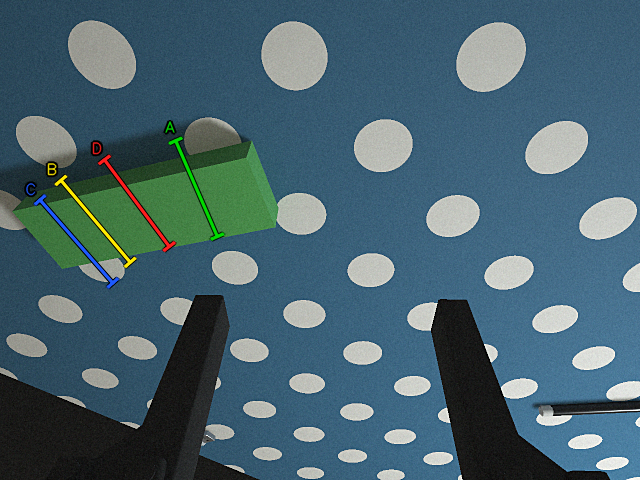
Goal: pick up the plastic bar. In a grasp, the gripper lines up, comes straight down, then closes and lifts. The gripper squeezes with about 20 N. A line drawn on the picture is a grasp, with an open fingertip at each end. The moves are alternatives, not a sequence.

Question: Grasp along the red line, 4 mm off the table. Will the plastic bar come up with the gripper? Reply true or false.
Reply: true

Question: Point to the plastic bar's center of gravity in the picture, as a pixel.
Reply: (149, 209)

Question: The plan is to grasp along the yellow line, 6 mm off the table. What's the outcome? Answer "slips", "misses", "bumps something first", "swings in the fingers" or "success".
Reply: success

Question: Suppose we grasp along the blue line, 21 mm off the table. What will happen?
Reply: The fingers miss it, and close on air.
